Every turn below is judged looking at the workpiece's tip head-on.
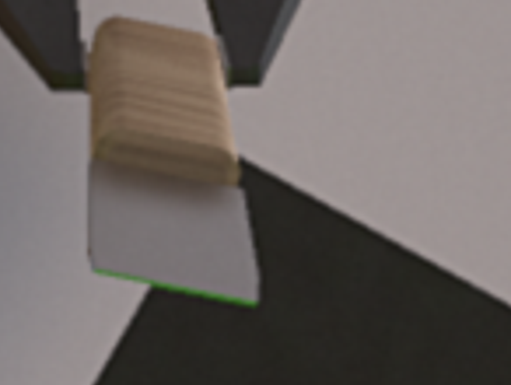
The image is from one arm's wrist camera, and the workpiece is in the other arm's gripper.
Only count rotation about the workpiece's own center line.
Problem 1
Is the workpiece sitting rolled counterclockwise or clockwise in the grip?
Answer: Clockwise
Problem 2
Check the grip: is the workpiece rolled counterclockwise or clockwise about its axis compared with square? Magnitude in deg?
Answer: Clockwise, 13 degrees
